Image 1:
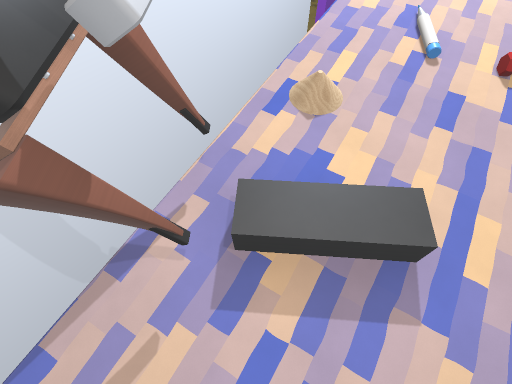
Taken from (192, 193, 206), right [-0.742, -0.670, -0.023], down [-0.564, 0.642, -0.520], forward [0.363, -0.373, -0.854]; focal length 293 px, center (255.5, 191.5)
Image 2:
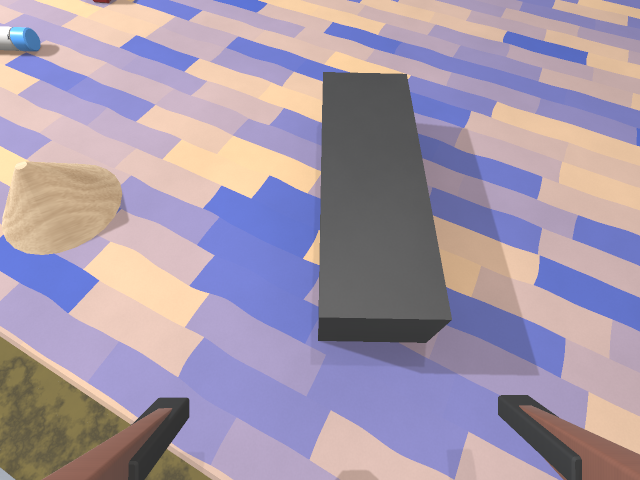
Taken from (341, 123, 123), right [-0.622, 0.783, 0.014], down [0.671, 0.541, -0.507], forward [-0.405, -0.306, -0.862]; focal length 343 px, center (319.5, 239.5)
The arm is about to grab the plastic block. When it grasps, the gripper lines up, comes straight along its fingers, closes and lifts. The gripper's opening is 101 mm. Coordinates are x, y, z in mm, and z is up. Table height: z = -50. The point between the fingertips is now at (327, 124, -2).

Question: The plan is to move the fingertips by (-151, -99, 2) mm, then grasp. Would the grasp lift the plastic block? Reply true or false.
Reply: false

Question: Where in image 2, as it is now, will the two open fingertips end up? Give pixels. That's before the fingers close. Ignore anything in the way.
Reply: (276, 68) and (446, 69)
